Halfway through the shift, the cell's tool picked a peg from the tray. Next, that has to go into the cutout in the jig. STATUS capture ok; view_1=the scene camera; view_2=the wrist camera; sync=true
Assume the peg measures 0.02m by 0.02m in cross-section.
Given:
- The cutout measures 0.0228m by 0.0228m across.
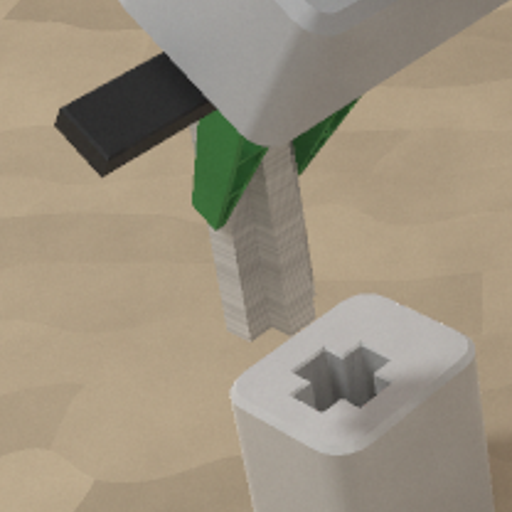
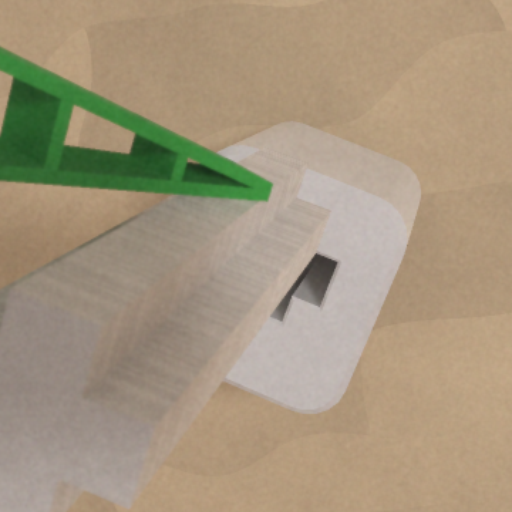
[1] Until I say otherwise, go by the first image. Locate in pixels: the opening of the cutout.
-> [341, 376]
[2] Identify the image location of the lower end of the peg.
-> [272, 312]
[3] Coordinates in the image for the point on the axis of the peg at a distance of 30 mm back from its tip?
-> [253, 201]
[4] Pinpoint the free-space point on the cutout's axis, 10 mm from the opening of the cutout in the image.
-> [336, 343]
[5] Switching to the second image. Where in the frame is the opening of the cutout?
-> [277, 264]
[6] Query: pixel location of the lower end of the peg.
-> [268, 210]
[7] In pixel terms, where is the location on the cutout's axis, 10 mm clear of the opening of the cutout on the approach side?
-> [267, 276]
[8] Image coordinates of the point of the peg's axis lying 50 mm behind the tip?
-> [175, 290]
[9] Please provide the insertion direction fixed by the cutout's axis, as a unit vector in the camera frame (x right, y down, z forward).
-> [0.23, -0.27, 0.93]
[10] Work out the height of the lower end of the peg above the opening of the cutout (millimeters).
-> 31 mm
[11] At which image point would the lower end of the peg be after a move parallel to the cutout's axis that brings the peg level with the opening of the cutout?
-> [300, 183]
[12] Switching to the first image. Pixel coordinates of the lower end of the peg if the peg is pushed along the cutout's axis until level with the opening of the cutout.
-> [292, 419]
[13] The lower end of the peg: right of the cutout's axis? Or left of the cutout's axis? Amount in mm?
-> left, 13 mm
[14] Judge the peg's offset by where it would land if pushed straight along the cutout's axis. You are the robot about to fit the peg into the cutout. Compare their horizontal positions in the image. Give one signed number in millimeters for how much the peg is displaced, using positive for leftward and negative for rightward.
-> +13 mm
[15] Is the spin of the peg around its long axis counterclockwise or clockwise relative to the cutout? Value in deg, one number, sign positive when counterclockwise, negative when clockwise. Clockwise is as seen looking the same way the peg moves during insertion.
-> +2
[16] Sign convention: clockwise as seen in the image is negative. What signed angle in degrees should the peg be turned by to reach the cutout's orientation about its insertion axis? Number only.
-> -2
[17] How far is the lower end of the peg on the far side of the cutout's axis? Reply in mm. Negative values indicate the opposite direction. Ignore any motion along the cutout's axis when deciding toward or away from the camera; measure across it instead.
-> -12
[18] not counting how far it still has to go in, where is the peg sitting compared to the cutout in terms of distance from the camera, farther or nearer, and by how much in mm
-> nearer, 12 mm
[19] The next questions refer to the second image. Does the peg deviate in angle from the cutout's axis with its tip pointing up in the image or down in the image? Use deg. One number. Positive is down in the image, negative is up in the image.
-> -1
